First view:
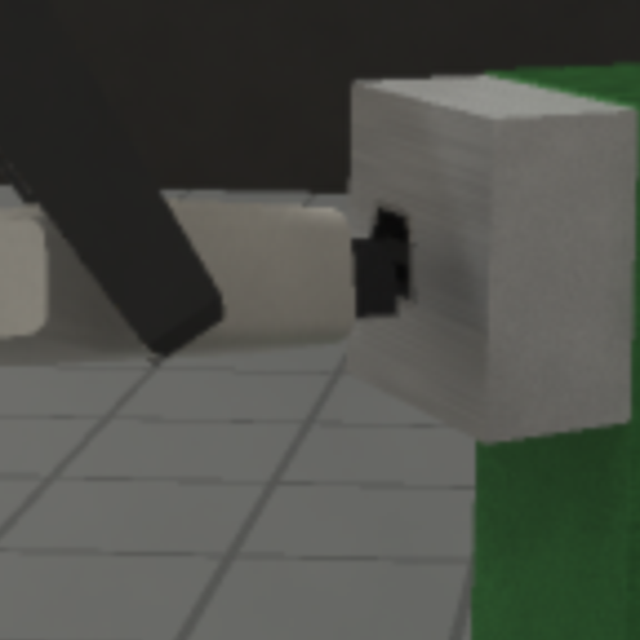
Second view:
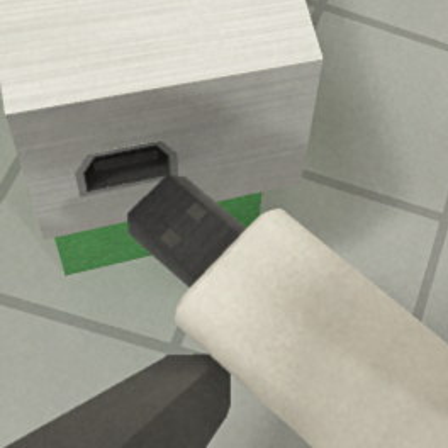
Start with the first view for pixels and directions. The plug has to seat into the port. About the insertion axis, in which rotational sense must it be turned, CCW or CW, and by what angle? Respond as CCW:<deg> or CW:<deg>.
CW:16
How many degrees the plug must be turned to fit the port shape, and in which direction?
16° clockwise
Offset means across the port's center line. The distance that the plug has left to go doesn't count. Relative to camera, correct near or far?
Far
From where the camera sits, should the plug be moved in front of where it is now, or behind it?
behind
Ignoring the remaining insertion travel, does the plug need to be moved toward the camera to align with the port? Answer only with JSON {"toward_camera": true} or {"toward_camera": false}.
{"toward_camera": false}
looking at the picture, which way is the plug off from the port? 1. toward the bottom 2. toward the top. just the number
1
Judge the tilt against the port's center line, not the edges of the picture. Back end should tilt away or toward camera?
away
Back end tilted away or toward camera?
toward
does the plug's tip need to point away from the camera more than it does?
no
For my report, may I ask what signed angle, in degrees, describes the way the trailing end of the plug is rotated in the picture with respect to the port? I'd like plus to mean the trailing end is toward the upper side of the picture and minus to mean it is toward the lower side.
+3°
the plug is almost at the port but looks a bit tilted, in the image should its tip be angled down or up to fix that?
its tip should be angled up.
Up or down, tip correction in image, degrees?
Up 3°
